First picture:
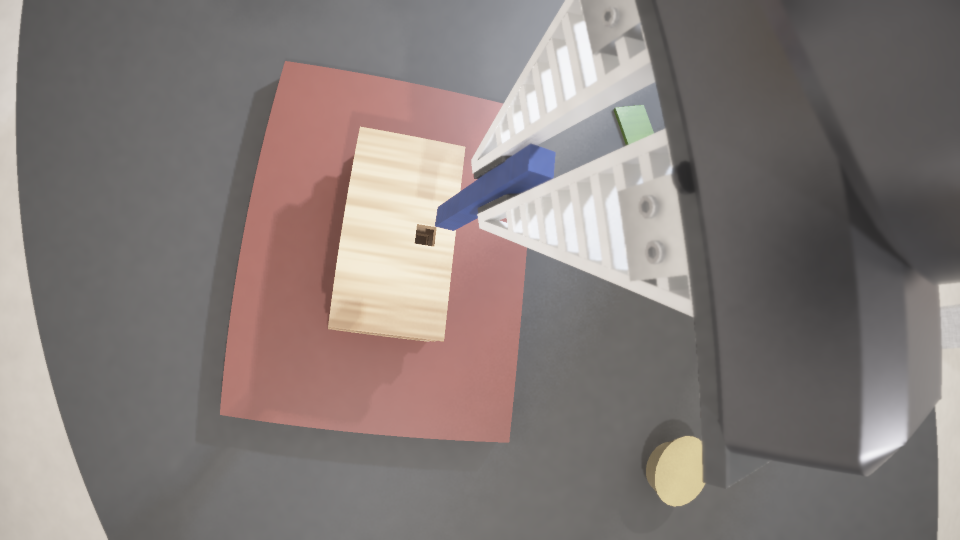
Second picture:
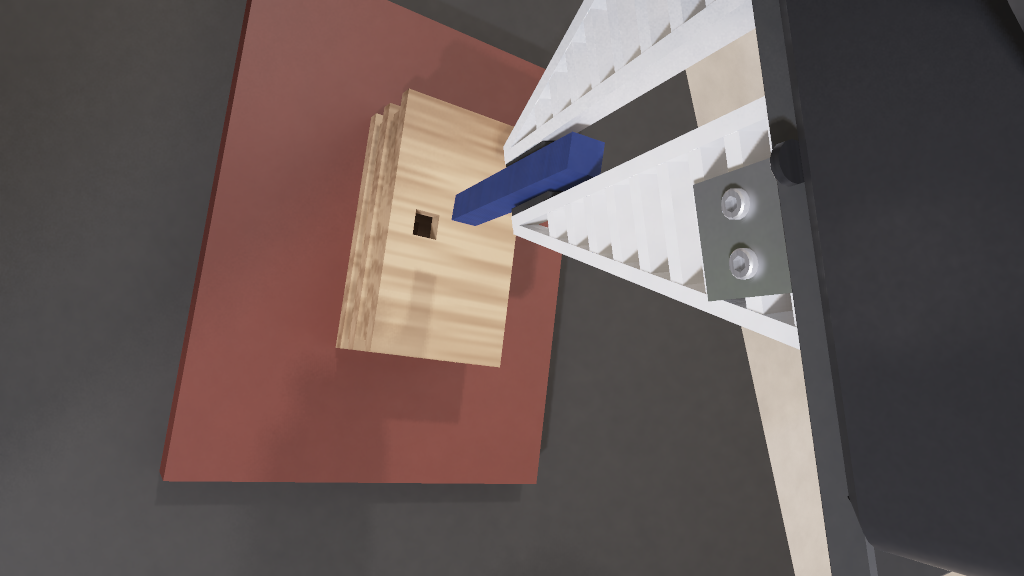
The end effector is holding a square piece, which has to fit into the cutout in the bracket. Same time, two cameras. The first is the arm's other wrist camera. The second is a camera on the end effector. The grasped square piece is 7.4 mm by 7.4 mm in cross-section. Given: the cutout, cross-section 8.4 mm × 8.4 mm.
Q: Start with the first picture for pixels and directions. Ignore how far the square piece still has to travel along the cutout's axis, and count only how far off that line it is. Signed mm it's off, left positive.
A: -1.4 mm
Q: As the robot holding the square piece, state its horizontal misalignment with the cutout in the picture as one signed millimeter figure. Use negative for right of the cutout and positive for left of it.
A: -1.4 mm
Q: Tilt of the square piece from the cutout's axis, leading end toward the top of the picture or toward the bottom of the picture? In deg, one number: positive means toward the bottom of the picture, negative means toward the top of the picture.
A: 0
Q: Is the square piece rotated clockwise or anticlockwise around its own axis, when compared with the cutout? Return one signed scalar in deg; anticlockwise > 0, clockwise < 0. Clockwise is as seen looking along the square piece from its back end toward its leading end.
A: -2
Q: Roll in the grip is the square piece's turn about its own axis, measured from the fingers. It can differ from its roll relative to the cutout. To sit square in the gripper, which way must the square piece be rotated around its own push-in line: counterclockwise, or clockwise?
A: It must be rotated counterclockwise, by 16 degrees.
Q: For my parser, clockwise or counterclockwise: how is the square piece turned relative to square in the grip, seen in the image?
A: clockwise
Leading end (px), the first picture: (445, 219)
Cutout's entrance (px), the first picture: (425, 235)
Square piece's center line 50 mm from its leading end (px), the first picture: (512, 178)
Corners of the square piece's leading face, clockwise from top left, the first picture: (437, 207), (456, 211), (453, 231), (434, 226)
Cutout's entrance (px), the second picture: (426, 224)
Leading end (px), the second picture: (465, 210)
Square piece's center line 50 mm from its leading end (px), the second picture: (548, 172)
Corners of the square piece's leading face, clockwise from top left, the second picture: (455, 194), (479, 201), (475, 226), (451, 220)
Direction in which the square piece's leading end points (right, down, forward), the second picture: [-0.42, 0.05, 0.91]
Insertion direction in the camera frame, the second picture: [-0.54, 0.04, 0.84]
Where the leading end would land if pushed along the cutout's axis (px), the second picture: (422, 223)
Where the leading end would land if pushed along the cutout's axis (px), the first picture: (429, 235)
